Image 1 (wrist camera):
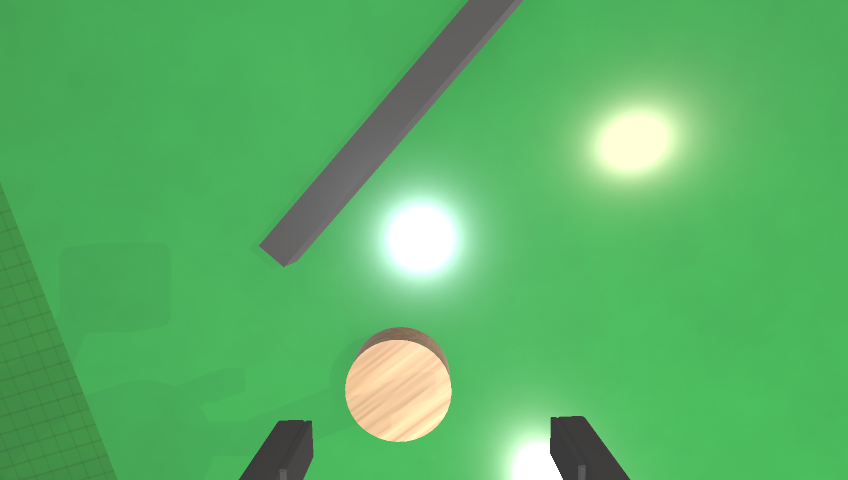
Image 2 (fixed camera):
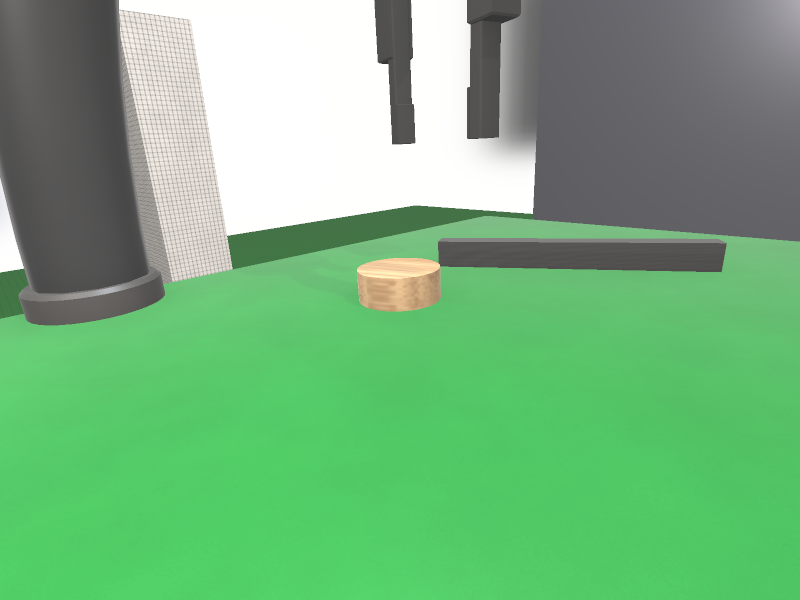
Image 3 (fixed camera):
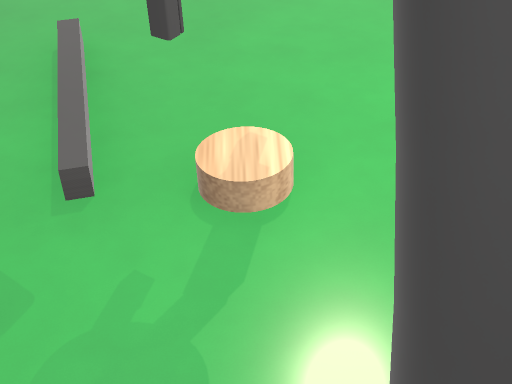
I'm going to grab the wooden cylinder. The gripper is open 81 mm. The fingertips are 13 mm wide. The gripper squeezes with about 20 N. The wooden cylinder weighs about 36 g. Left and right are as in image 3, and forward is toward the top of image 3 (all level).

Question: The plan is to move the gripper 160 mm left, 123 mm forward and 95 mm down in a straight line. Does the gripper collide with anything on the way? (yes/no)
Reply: yes
